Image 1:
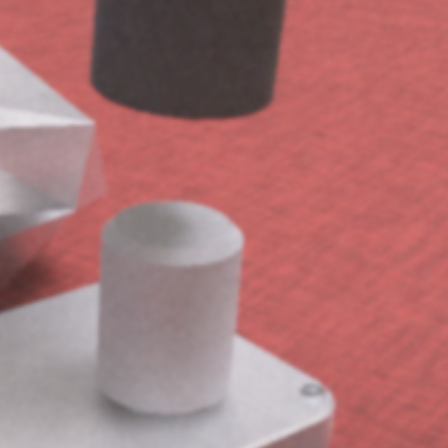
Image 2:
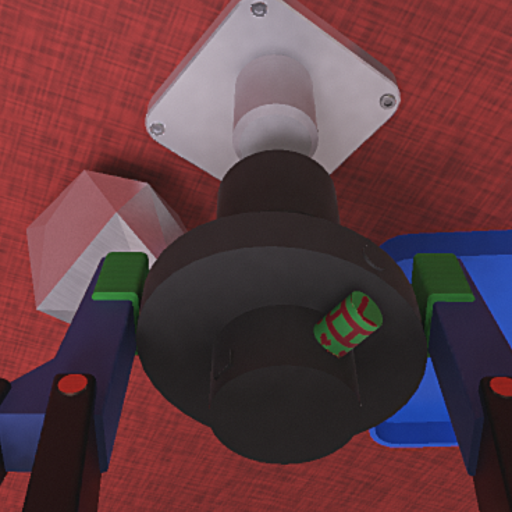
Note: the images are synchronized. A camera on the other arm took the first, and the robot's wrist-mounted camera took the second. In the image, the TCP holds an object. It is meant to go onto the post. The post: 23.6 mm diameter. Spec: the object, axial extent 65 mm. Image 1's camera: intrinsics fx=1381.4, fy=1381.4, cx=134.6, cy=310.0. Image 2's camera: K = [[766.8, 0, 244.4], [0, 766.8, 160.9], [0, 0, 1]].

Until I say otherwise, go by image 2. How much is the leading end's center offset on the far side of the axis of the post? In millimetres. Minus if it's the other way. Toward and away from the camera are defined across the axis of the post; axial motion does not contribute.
0.0

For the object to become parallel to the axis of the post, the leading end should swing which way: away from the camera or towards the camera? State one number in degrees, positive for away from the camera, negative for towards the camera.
-2

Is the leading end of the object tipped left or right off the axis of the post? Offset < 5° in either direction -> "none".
none
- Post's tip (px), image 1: [172, 224]
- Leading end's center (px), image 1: [181, 88]
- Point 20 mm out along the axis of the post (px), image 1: [180, 108]
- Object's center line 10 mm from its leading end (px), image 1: [187, 26]
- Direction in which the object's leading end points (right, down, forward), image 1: [-0.09, 0.88, 0.47]
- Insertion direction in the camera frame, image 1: [-0.04, 0.89, 0.46]
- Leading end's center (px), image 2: [276, 198]
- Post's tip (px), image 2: [275, 144]
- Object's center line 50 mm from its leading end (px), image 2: [282, 352]
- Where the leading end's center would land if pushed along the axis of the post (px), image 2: [275, 144]
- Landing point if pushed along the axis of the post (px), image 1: [172, 223]
